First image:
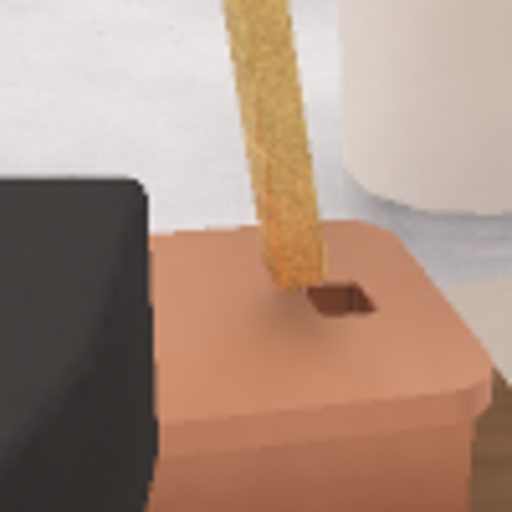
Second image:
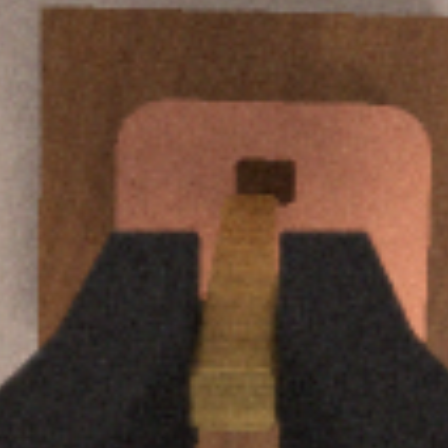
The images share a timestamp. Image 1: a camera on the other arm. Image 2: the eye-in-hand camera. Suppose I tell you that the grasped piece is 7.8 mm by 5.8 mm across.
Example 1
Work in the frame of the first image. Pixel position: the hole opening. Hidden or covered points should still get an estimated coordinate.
(340, 298)
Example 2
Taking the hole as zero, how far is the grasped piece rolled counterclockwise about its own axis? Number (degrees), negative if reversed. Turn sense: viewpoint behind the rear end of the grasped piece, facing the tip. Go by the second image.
+1.4
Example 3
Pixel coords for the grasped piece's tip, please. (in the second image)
(250, 214)
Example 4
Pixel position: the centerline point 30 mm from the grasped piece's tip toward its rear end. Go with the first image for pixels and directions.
(258, 25)
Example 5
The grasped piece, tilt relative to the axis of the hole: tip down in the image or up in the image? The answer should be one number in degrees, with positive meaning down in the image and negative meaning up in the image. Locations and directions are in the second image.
-9.9
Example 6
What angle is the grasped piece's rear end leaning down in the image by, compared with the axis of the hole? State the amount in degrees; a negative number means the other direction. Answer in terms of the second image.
+9.9
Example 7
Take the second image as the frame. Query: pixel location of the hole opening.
(265, 182)
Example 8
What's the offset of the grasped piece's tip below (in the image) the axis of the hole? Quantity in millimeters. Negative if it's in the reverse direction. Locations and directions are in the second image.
+4.6
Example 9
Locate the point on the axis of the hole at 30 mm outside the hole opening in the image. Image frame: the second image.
(262, 186)
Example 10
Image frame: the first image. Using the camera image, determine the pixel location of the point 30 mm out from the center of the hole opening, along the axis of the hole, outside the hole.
(351, 45)
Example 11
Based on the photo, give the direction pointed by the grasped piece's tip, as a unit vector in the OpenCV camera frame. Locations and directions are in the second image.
[0.01, -0.26, 0.97]
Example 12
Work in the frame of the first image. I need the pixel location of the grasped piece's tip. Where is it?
(296, 272)
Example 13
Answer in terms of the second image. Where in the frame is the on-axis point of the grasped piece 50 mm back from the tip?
(241, 316)
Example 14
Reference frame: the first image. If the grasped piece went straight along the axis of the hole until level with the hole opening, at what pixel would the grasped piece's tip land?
(295, 294)
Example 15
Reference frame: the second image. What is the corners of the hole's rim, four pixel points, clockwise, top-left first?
(236, 158), (295, 160), (293, 205), (235, 203)
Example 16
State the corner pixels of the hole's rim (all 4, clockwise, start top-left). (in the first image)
(302, 284), (357, 279), (380, 311), (323, 317)
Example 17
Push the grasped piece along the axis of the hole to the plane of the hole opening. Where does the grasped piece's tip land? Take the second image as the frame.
(251, 213)
